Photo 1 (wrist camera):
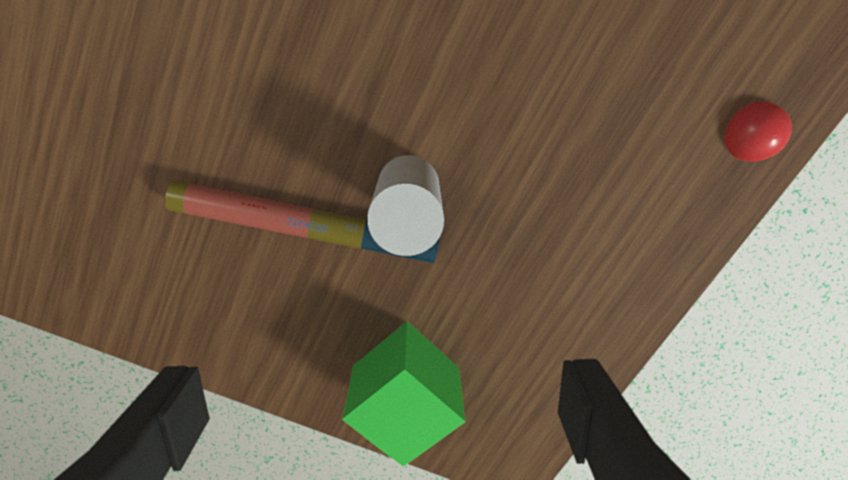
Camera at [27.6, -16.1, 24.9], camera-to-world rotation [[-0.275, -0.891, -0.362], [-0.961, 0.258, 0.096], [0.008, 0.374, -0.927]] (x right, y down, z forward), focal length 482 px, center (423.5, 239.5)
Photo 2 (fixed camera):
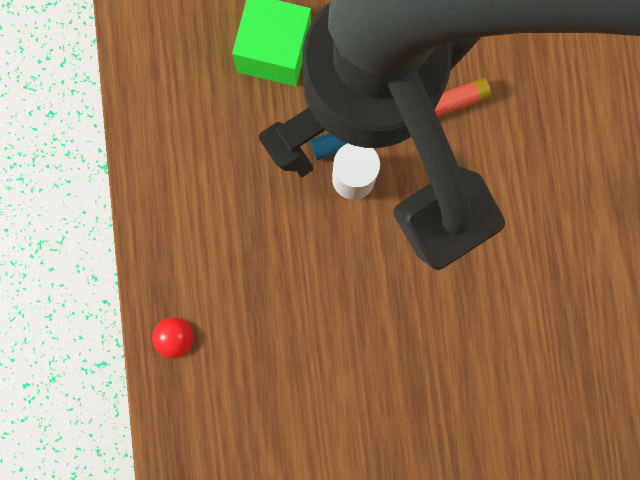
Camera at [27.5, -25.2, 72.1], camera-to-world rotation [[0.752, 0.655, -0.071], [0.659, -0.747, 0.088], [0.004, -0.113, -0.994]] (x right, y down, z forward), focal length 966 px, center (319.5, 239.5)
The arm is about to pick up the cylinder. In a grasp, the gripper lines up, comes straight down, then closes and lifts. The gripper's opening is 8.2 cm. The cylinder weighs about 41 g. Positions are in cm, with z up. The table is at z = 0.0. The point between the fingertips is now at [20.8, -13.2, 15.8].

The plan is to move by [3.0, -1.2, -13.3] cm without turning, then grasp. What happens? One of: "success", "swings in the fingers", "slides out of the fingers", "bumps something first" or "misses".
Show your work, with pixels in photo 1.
Open fingertips: [319, 144] and [497, 141]
Their height above the table: 2.6 cm
Way in: clear.
Between the pads: nothing. They close 0.4 cm to the side of it.
Answer: misses
